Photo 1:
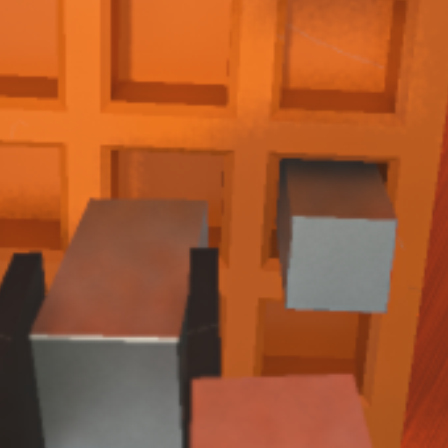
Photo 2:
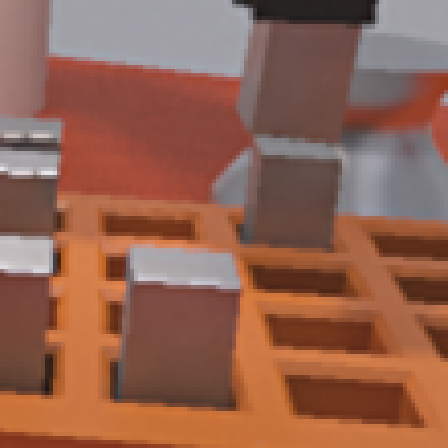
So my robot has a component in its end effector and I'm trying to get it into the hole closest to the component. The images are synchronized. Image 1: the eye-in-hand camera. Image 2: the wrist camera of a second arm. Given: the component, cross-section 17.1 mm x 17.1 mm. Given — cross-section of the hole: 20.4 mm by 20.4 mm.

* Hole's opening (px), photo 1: (166, 208)
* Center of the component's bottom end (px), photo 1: (151, 249)
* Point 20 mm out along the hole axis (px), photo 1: (158, 260)
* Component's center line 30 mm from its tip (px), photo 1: (115, 375)
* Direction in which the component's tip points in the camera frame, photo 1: [0.06, -0.42, 0.91]
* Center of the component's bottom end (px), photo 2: (286, 126)
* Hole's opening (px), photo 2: (305, 276)
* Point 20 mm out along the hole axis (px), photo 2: (316, 180)
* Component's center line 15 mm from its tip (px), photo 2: (300, 52)
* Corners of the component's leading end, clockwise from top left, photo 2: (236, 109), (320, 119), (338, 145), (249, 135)
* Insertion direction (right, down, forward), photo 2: [-0.05, 0.96, 0.28]
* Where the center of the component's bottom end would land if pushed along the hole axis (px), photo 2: (268, 274)
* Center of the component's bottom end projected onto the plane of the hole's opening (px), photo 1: (164, 171)

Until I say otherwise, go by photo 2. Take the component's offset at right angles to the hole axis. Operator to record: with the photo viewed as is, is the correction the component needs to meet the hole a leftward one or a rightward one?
Rightward

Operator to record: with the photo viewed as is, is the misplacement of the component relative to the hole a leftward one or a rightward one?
Leftward

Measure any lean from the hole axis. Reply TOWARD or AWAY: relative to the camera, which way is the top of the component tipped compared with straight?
TOWARD

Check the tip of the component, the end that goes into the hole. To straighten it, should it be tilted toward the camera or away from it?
Toward the camera

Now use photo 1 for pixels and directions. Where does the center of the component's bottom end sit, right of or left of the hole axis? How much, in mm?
Left, 1 mm

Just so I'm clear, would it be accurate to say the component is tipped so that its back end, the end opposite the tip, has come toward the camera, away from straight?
No

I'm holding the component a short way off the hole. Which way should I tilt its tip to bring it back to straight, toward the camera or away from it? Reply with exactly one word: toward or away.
away
